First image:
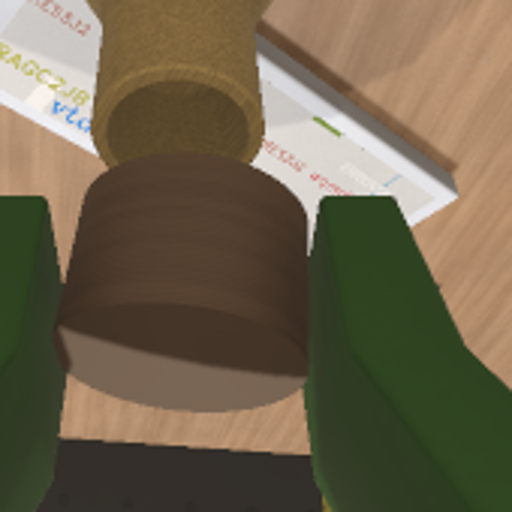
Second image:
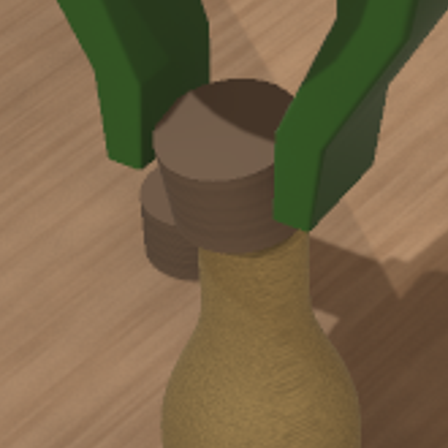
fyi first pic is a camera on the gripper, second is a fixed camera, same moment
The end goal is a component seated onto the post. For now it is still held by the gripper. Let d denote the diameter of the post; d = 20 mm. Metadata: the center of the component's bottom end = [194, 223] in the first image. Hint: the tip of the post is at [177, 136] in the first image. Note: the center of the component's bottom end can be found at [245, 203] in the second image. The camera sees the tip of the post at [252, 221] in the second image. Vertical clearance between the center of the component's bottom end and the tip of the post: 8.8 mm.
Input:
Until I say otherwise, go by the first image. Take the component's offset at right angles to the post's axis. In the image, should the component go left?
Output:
Yes

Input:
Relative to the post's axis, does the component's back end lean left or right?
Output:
left

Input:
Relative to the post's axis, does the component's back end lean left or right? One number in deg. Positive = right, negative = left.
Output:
-5.9

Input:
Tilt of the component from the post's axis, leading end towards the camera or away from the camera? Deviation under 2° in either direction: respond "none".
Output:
towards

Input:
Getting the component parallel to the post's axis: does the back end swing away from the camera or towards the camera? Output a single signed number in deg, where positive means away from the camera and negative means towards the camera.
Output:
-5.9

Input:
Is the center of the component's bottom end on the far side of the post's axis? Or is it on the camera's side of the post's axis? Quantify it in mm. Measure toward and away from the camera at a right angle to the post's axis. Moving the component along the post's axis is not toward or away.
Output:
far side, 5 mm
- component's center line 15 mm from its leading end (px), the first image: [180, 347]
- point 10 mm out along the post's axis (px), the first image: [177, 201]
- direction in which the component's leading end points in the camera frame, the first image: [0.10, -0.80, 0.59]
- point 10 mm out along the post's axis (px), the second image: [250, 177]
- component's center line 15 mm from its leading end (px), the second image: [229, 136]
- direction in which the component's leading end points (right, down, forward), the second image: [0.15, 0.62, 0.77]
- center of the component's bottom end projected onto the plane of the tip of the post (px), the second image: [247, 241]
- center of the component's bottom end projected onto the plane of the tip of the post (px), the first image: [193, 167]

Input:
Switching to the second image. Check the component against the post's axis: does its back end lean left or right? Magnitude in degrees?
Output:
left, 8.1°

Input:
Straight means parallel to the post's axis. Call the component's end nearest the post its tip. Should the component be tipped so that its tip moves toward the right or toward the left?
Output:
Its tip should move toward the left.
